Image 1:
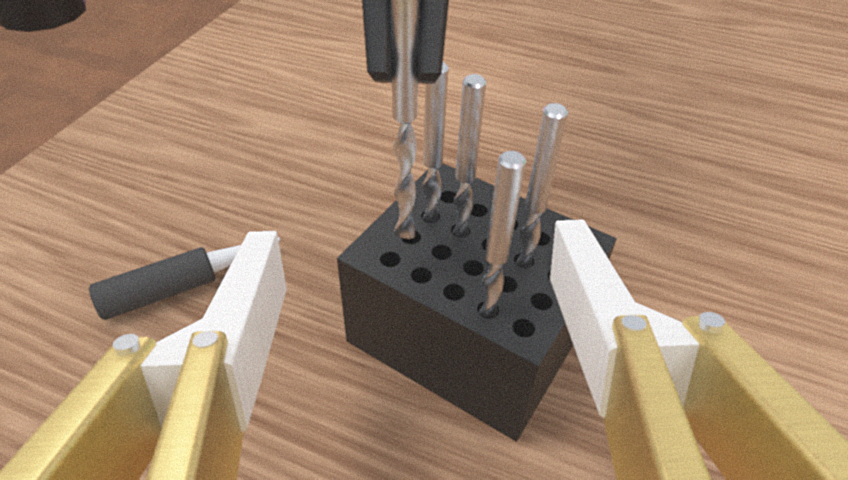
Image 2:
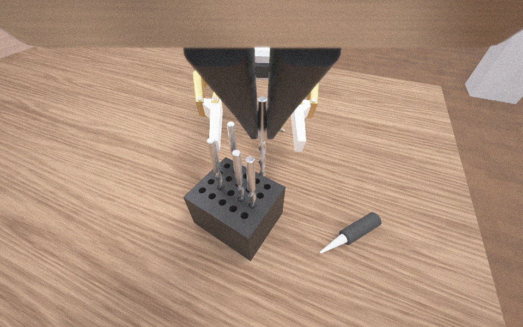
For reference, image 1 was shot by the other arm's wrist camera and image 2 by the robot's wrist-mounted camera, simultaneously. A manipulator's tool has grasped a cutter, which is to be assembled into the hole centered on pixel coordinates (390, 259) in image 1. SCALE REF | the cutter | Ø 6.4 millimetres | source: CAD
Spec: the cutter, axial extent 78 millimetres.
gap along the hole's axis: 14 mm
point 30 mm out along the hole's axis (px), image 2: (267, 165)

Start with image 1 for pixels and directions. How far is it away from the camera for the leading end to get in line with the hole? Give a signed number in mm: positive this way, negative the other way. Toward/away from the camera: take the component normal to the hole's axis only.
3

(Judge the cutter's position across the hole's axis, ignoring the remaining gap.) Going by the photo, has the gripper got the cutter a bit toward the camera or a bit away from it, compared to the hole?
A bit toward the camera, 3 mm.
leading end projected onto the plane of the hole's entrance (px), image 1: (404, 265)
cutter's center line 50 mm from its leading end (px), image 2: (262, 131)
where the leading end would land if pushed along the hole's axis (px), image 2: (262, 184)

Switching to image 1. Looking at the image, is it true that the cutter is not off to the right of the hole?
No

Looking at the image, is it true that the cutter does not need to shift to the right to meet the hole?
Yes
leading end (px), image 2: (262, 174)
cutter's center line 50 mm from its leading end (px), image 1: (404, 94)
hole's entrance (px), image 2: (267, 186)
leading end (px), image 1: (404, 234)
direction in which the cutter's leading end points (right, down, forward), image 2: [0.00, 0.70, 0.72]
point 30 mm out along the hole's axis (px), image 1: (388, 190)
